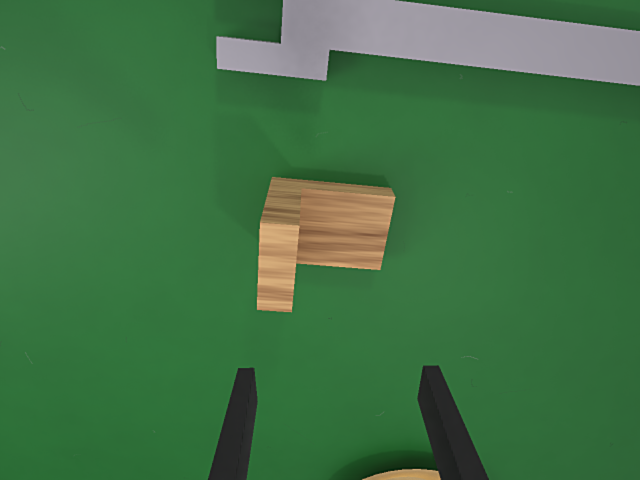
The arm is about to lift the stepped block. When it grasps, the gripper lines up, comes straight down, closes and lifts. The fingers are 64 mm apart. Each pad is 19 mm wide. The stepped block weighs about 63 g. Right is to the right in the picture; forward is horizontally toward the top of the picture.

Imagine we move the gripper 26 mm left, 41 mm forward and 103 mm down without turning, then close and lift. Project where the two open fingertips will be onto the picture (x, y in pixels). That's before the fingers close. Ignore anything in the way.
[227, 191] and [339, 191]

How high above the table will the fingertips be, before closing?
20 mm

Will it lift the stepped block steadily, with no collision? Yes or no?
Yes

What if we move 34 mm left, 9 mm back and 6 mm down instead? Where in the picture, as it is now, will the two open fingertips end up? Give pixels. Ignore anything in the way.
[176, 390] and [332, 388]

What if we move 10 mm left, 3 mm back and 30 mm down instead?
[242, 336] and [381, 335]

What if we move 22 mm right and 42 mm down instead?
[312, 315] and [443, 314]
